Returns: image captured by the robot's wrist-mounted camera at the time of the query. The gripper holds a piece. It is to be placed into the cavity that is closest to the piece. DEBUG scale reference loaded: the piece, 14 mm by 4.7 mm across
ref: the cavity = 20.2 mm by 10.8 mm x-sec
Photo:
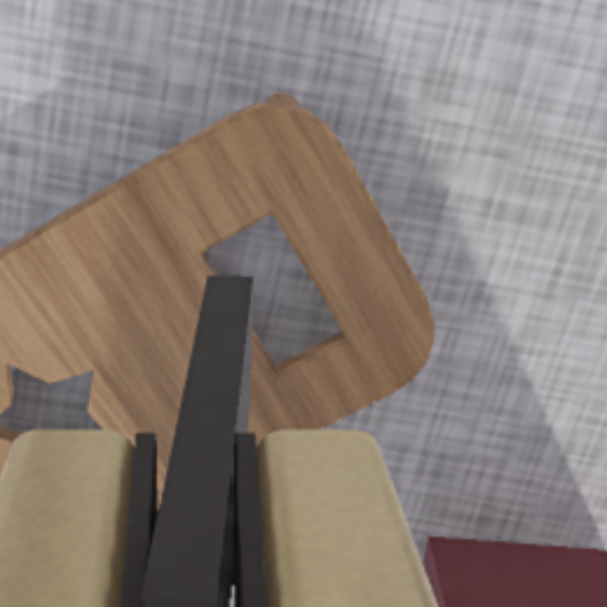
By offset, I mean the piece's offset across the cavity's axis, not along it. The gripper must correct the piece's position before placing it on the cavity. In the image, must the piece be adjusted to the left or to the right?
To the right
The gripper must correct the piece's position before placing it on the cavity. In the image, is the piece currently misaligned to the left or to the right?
To the left
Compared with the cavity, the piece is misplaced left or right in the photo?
Left
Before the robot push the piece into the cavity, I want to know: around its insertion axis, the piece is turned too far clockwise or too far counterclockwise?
Too far clockwise
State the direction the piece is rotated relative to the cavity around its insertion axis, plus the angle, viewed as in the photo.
clockwise, 31°
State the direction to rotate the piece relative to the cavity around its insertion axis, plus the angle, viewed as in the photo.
counterclockwise, 31°
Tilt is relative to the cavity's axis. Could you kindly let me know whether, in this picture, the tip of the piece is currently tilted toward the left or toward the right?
The tip is tilted toward the right.
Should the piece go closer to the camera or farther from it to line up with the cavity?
Farther
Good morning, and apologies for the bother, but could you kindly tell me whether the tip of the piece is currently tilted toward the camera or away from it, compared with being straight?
Away
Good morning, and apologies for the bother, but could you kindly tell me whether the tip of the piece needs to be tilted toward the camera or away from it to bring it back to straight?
Toward
